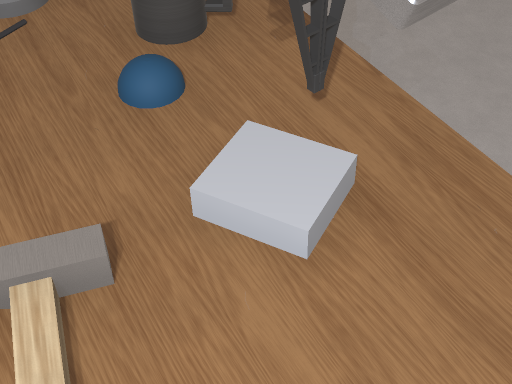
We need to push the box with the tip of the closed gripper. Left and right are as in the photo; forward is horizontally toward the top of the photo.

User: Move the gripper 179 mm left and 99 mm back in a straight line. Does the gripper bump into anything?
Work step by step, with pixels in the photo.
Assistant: Path of the gripper's tip: (315, 88) to (58, 181)
Height above the table: 64 mm to 64 mm
Nothing is in the way.
Answer: No.
